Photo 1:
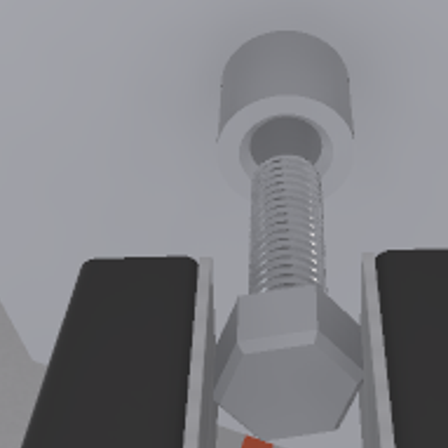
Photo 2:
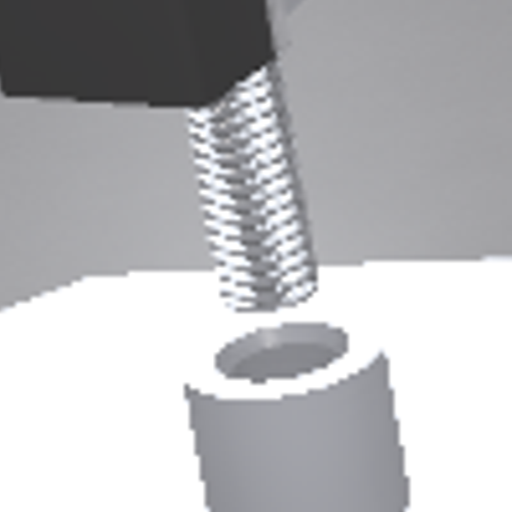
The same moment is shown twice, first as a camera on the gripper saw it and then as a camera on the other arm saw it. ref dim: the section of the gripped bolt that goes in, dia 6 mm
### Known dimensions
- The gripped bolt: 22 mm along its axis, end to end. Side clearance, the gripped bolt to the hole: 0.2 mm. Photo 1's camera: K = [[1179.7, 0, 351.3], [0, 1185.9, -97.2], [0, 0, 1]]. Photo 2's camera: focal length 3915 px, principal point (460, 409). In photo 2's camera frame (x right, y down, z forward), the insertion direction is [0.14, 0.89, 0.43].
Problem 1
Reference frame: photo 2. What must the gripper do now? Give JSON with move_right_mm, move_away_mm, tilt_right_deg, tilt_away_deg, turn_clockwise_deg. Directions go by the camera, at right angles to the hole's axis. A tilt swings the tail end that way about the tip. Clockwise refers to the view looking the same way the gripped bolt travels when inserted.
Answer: {"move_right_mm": 0.0, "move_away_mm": 0.0, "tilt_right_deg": 0, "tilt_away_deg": 0, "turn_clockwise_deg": 0}
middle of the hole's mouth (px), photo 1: (286, 153)
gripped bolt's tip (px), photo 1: (286, 181)
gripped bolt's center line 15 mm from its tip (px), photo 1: (287, 312)
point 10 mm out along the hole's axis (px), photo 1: (287, 231)
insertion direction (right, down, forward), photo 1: [-0.06, -0.42, 0.90]
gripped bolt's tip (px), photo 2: (270, 293)
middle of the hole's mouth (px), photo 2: (282, 351)
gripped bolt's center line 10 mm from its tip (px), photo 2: (242, 134)
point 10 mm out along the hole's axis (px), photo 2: (253, 194)
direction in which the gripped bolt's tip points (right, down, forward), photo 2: [0.14, 0.89, 0.43]
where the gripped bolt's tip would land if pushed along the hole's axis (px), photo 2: (281, 351)
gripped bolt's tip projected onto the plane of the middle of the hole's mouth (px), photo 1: (286, 154)
